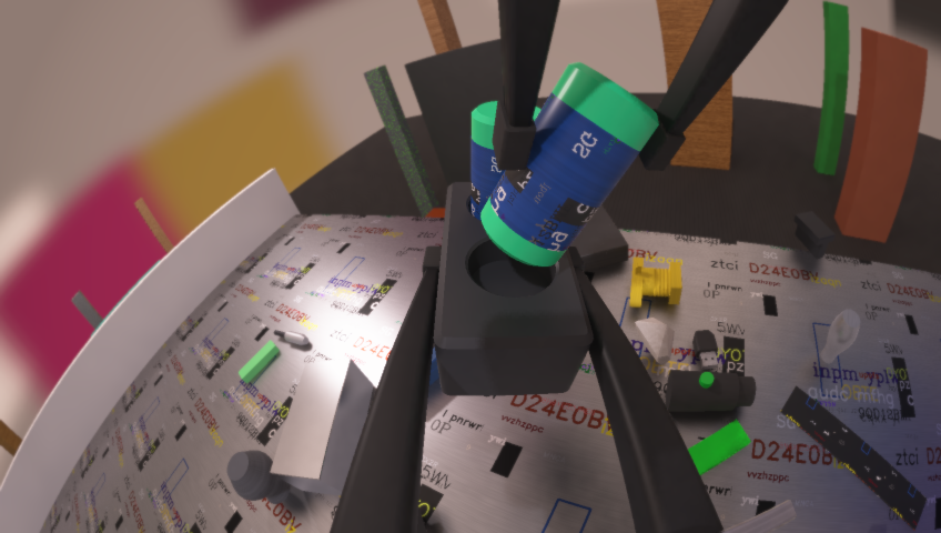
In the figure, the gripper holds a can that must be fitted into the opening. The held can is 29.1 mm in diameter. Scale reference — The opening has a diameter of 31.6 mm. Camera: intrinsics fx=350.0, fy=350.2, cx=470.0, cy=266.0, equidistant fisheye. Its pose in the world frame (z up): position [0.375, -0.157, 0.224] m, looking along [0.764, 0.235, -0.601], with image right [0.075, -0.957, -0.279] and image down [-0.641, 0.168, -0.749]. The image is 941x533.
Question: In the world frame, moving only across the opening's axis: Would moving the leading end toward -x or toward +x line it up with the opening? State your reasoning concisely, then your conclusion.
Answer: Move to the right ≈ -1.1 mm, along [-0.09, -0.95, -0.29]
Move further from the camera ≈ 3.1 mm, along [0.99, -0.10, 0.03]
x: -1.1 × -0.09 + 3.1 × 0.99 = 3.2 mm
Answer: +x
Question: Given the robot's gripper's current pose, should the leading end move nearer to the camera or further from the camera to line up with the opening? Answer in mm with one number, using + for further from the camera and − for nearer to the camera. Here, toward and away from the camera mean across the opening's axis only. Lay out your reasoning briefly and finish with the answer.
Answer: Leading end at (518, 238), opening at (512, 262)
Gap along the axis ≈ 13.5 mm
Pushed straight in, it lands at (514, 268)
Its miss has a component of 6.0 px nearer to the camera
Scale that way ≈ 1.93 px/mm
Offset = 6.0 / 1.93 = 3.1 mm
Answer: 3.1
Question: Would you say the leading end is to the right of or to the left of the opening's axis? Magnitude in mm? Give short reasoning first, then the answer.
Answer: Leading end at (518, 238), opening at (512, 262)
Gap along the axis ≈ 13.5 mm
Pushed straight in, it lands at (514, 268)
Its miss has a component of 3.0 px to the right
Scale that way ≈ 2.85 px/mm
Offset = 3.0 / 2.85 = 1.1 mm
Answer: 1.1 mm right
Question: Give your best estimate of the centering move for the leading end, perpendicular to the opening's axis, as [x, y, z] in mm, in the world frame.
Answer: [3.2, 0.7, 0.4]
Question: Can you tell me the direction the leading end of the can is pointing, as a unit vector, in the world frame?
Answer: [-0.03, 0.66, -0.75]
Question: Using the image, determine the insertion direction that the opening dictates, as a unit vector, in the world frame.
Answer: [0.05, 0.28, -0.96]
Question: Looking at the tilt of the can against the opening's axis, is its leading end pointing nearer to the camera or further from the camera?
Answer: Nearer
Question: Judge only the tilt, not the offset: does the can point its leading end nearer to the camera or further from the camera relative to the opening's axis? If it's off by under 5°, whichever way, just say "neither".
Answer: Nearer
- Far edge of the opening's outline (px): (515, 235)
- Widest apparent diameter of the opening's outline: 88 px
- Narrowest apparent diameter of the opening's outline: 60 px
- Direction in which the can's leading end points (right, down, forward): [-0.43, 0.69, 0.58]
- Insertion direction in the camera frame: [0.00, 0.73, 0.68]
